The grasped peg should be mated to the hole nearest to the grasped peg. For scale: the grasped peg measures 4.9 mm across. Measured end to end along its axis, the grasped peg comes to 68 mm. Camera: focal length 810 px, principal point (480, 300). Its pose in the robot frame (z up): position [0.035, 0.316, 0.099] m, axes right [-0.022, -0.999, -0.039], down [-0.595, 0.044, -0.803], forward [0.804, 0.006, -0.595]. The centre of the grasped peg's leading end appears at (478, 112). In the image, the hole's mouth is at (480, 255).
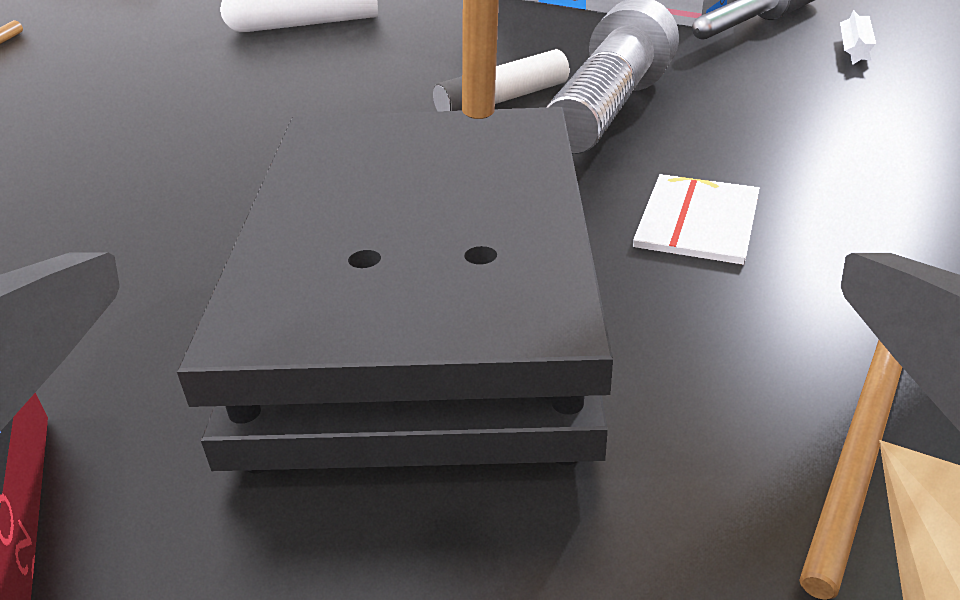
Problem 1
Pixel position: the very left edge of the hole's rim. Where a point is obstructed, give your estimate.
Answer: (464, 255)
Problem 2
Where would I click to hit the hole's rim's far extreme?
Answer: (480, 246)
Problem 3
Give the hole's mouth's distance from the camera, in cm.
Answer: 13.5 cm
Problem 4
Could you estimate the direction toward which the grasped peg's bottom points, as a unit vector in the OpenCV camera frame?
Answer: [-0.02, 0.75, 0.67]
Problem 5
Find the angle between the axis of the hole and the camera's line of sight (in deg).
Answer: 56.7 degrees
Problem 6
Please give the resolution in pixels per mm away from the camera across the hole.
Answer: 3.3
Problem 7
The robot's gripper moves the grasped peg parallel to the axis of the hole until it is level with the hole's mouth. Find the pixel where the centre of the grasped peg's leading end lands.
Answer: (483, 245)
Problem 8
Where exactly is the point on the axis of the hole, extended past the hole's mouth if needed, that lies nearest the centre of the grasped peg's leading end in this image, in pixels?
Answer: (474, 120)
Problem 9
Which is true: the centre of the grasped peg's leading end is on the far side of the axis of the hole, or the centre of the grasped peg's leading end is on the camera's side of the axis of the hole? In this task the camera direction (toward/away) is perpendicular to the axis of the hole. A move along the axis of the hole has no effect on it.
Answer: far side
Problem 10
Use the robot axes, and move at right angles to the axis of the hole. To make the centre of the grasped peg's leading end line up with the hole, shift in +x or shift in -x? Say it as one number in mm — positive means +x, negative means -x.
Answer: -3
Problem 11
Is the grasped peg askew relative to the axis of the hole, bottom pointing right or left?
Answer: left
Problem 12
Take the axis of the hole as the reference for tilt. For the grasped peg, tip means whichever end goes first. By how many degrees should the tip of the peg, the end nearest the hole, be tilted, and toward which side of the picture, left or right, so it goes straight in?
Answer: 3.4° to the right
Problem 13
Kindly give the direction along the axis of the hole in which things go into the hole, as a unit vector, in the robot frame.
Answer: [0.00, 0.00, -1.00]
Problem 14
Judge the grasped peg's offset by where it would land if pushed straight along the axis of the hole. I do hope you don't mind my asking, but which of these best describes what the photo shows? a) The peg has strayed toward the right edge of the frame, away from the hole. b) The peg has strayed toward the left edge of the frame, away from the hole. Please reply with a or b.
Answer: a
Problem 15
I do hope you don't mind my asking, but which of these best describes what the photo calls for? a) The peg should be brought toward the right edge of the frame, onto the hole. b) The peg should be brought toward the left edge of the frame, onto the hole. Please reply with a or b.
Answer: b
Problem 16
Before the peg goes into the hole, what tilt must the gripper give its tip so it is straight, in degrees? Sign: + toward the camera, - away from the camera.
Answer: +5.3°
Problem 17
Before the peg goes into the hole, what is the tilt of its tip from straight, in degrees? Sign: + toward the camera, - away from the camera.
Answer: -5.3°
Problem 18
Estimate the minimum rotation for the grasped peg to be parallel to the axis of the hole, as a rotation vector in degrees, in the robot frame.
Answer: [-3, 5, 0]
